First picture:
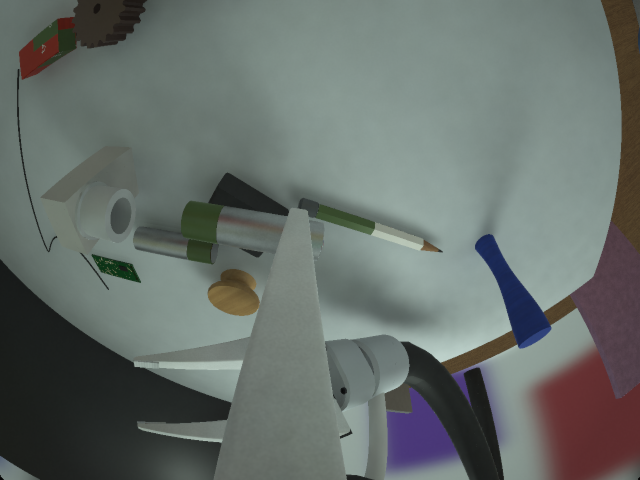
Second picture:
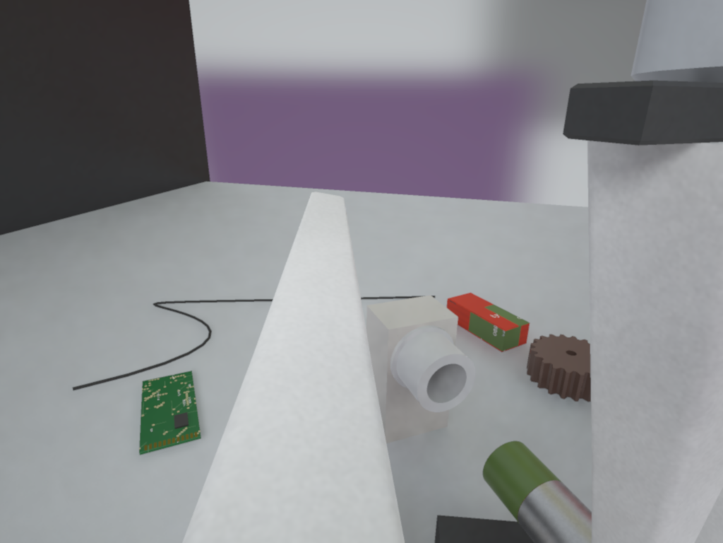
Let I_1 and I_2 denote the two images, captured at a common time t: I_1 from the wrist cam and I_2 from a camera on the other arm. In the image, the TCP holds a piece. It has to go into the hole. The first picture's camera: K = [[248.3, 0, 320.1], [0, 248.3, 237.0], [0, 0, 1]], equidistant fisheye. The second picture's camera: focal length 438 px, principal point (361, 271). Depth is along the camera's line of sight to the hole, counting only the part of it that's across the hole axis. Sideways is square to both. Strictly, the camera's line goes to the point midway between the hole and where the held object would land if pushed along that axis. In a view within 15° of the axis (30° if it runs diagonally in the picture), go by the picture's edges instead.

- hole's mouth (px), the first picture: (121, 215)
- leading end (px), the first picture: (188, 219)
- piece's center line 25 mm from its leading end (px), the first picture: (236, 227)
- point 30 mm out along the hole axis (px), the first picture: (168, 225)
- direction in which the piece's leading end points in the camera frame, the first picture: [-0.98, -0.17, -0.14]
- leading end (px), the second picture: (504, 462)
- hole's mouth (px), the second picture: (447, 383)
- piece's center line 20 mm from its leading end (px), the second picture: (547, 510)
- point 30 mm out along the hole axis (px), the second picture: (491, 431)
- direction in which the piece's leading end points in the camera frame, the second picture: [-0.36, -0.34, 0.87]
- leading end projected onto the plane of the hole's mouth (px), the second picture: (446, 396)
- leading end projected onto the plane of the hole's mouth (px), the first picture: (127, 208)

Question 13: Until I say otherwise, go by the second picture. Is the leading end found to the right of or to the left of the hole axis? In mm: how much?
left, 3.9 mm

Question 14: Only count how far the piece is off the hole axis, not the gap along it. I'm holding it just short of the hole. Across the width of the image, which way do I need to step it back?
To the right.

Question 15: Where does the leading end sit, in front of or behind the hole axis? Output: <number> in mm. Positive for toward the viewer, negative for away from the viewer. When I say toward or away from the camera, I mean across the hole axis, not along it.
-5.1
